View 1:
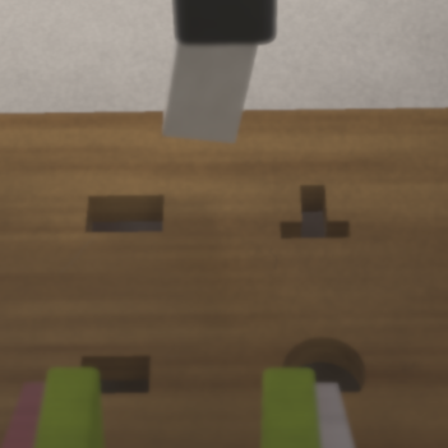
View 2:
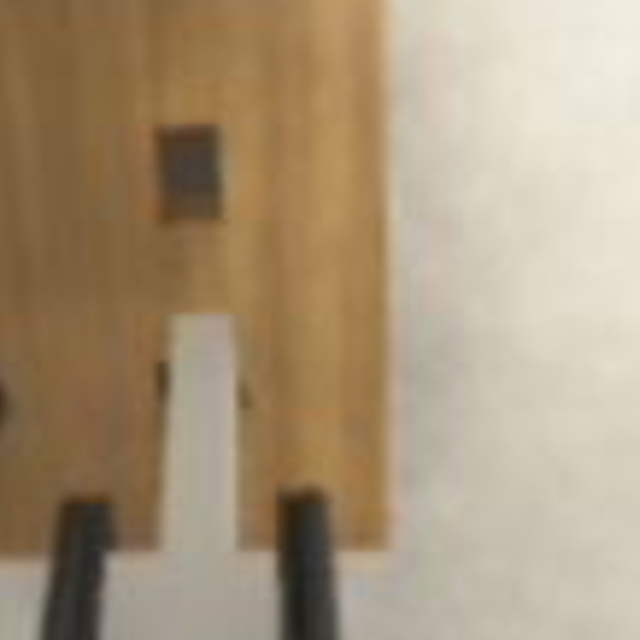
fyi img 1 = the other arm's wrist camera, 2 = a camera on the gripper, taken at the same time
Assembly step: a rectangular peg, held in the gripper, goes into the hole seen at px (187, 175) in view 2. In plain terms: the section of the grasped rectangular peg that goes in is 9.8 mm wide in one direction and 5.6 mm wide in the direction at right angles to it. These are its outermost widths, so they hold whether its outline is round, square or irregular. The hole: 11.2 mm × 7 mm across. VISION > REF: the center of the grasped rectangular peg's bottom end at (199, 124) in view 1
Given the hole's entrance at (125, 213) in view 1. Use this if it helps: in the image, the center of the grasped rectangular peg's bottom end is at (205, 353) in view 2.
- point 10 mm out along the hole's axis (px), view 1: (119, 167)
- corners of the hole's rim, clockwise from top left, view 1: (88, 195), (164, 194), (162, 231), (85, 232)
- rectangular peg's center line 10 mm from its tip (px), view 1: (209, 71)
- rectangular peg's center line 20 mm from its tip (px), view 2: (200, 499)
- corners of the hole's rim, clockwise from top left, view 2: (151, 127), (218, 124), (224, 221), (158, 224)
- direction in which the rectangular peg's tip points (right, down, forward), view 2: [-0.01, -0.49, 0.87]
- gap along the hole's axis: 17 mm
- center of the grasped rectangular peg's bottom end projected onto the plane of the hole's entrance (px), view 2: (209, 270)
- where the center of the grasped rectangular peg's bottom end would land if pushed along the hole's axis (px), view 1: (203, 204)
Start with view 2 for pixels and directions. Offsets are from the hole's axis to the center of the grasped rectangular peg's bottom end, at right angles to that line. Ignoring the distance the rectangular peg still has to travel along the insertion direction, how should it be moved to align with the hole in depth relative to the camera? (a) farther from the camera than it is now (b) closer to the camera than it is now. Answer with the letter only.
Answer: b
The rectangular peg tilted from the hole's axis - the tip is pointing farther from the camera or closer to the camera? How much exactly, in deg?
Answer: 9.5° closer
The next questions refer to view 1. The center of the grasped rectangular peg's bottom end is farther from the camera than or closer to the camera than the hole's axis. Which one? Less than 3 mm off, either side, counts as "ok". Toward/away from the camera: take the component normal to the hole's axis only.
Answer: ok
